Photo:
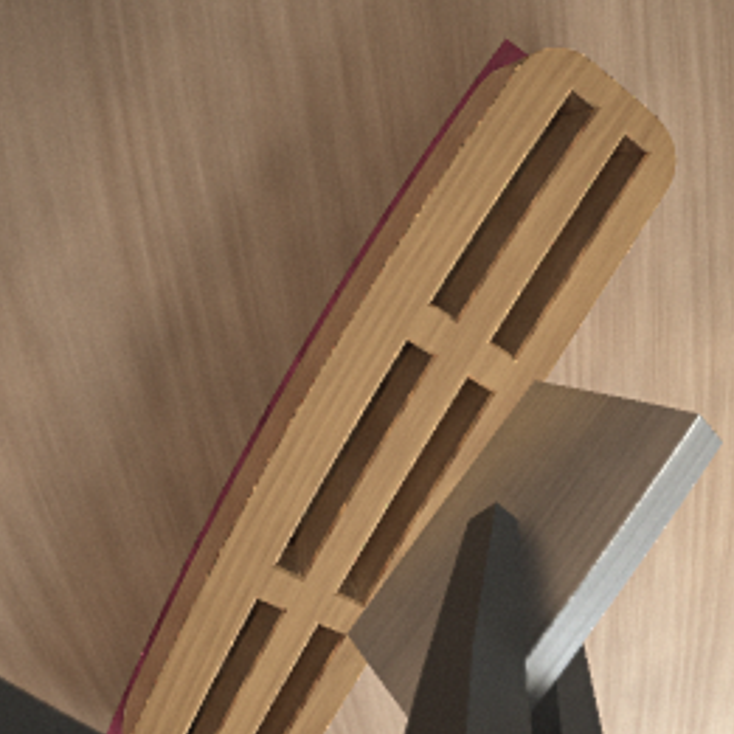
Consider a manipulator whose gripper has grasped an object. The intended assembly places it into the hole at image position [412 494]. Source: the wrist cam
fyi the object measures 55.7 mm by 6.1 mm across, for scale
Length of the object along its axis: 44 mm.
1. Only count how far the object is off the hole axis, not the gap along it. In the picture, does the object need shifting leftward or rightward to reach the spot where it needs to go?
It needs shifting rightward.
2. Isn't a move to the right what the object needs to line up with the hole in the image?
Yes
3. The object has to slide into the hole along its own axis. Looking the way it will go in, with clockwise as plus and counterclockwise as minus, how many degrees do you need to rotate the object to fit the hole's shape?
-9°
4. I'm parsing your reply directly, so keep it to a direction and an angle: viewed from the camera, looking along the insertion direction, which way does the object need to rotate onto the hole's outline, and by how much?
counterclockwise 9°
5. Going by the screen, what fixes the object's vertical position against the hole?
Bring it lower
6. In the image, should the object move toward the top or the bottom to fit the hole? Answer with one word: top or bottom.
bottom
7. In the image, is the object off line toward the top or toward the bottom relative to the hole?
Toward the top
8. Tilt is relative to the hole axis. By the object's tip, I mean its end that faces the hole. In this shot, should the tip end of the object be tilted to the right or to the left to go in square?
It should be tilted to the right.
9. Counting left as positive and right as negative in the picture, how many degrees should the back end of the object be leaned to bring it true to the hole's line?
6°
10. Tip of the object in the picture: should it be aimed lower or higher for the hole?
higher
